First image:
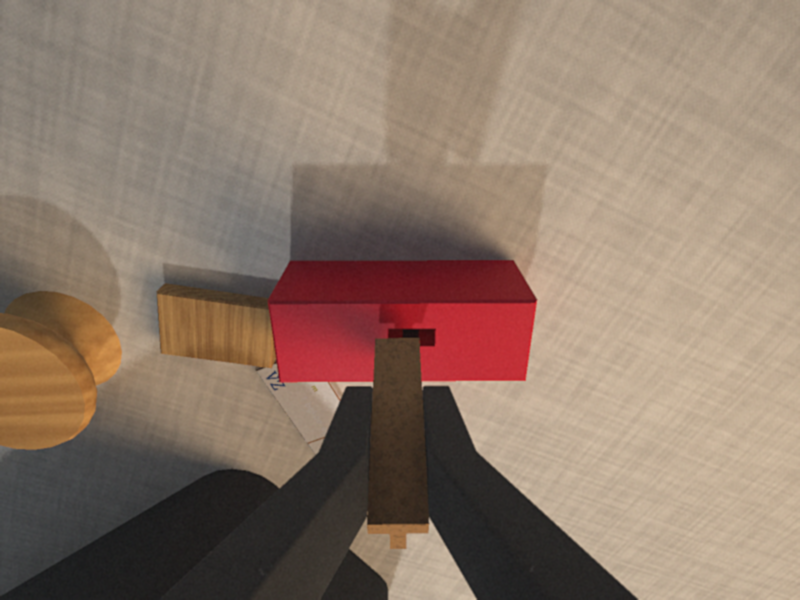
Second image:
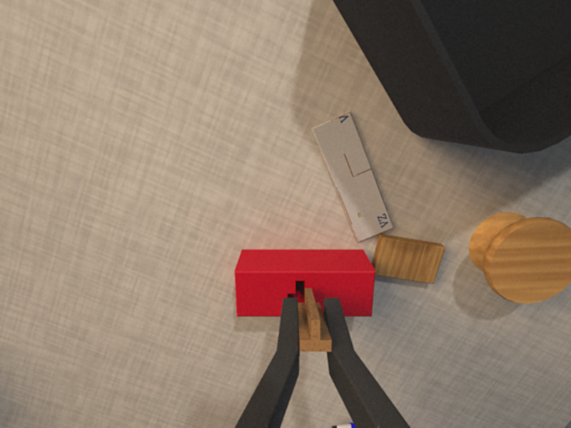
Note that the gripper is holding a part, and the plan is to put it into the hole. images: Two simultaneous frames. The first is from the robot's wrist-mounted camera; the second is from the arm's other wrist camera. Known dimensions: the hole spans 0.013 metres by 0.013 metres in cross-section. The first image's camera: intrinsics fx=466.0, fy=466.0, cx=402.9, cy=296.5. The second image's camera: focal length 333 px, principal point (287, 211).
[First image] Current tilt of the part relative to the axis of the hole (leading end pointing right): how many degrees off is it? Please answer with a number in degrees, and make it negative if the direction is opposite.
0

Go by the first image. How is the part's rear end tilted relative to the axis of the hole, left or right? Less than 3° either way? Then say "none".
none

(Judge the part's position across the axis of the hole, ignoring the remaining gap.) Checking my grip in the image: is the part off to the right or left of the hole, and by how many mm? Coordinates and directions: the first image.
Left, 4 mm

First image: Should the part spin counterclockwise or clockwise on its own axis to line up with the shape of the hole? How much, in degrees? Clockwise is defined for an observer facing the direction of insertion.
0°

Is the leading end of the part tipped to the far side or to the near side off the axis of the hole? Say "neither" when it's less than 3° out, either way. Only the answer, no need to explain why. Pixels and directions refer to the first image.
Near side

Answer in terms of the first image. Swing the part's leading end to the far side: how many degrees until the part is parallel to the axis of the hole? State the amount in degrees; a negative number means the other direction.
15

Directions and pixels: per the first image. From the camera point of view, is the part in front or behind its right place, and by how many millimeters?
In front, 2 mm

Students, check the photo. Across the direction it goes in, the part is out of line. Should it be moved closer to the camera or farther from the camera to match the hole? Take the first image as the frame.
Farther
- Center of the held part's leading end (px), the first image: (397, 353)
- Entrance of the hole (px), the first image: (411, 349)
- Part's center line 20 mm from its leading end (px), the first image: (397, 417)
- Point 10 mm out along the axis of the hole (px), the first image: (412, 370)
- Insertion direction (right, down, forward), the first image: [-0.01, -0.44, 0.90]
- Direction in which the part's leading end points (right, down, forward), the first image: [-0.01, -0.66, 0.75]
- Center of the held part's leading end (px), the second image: (308, 299)
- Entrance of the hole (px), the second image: (300, 292)
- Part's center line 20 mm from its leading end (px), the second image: (310, 312)
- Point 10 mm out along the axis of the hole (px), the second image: (300, 302)
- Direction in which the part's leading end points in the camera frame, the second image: [0.00, -0.02, 1.00]
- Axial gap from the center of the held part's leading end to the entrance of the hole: 4 mm
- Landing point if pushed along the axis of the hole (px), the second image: (307, 294)
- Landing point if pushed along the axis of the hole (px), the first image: (397, 344)

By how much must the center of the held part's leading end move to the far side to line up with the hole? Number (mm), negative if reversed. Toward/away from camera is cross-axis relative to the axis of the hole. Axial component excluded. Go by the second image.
-2
